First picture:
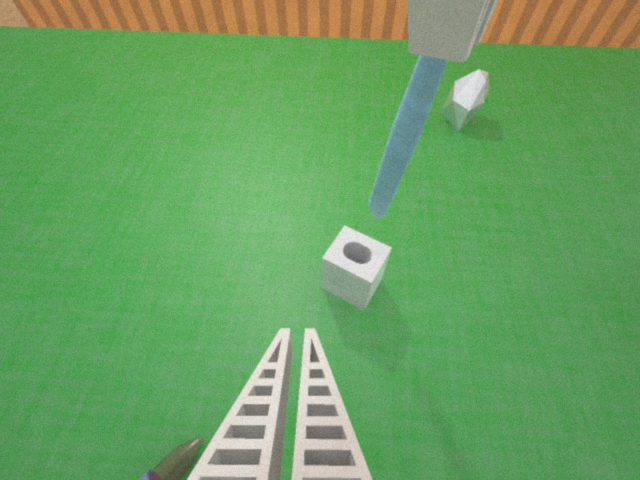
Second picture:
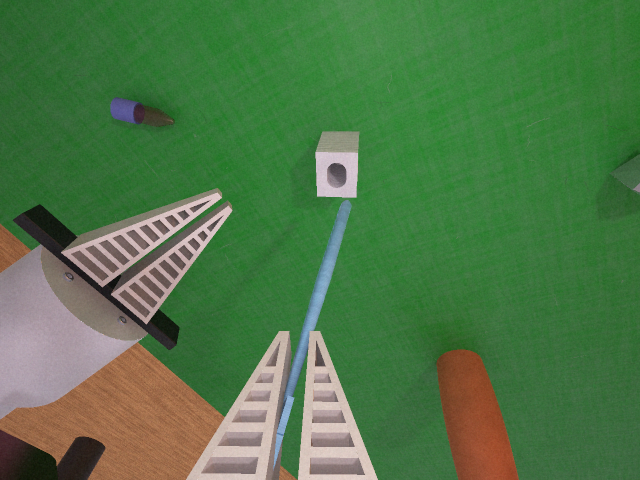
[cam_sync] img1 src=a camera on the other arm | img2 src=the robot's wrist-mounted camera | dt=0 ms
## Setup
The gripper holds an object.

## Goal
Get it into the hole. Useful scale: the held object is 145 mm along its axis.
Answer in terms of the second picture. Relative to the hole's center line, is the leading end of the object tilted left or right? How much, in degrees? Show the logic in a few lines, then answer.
Leading end at (346, 204)
50 mm back along its center line: (325, 272)
If it were straight, that would be at (339, 263)
The difference has a component of 13.0 px left
At about 2.38 px/mm, that's 13.0 / 2.38 = 5.5 mm
Its back end leans asin(5.5 / 50) = 6° that way, so its leading end points right
Answer: Right, 6°
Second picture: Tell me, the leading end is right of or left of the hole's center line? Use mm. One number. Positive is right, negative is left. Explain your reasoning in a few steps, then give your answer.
Leading end at (346, 204), hole at (336, 175)
Gap along the axis ≈ 28.6 mm
Pushed straight in, it lands at (348, 180)
Its miss has a component of 12.7 px right
Scale that way ≈ 1.67 px/mm
Offset = 12.7 / 1.67 = 7.6 mm
Answer: 7.6
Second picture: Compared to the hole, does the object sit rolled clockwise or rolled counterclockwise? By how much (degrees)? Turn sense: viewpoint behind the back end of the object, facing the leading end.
Clockwise, 19°
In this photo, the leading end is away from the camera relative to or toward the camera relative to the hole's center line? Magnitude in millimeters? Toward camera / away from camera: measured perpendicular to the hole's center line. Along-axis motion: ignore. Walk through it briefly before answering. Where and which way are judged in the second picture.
The second picture: leading end at (346, 204), hole at (336, 175)
The first picture: leading end at (375, 212), hole at (357, 252)
Let g be the gap along the axis, d the offset away from the second picture's camera, and s the offset to the right in the second picture
s ≈ 7.6 mm
In the second picture it looks 13.9 mm out along the axis: 0.42 g + 0.9 d - 0.04 s = 13.9
In the first picture it looks 20.0 mm out along the axis: 0.53 g - 0.37 d + 0.76 s = 20.0
Solving: g = 28.6 mm, d = 2.5 mm
Answer: Away, 2.5 mm
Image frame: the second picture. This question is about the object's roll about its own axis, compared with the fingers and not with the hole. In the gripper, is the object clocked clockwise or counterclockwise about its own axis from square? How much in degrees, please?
Clockwise, 18°
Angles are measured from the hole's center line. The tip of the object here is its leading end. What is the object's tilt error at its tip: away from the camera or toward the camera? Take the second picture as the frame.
The tip is off by 7° toward the camera.
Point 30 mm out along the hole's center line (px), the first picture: (363, 218)
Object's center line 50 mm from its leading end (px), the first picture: (403, 138)
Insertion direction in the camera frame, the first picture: [0.01, 0.55, 0.83]
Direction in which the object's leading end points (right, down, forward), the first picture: [-0.03, 0.41, 0.91]
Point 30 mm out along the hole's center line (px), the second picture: (332, 199)
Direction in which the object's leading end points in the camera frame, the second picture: [0.23, -0.65, 0.72]
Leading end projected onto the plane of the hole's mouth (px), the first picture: (368, 245)
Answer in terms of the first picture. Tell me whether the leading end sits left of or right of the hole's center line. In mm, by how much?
Right, 5.3 mm
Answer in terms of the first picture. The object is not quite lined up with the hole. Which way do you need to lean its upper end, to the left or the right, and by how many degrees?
To the left, 4°
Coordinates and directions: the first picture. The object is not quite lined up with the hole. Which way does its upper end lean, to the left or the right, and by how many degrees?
To the right, 4°
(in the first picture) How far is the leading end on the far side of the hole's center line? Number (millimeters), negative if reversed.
5.9
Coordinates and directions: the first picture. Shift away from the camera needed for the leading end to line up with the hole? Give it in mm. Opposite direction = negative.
-5.9
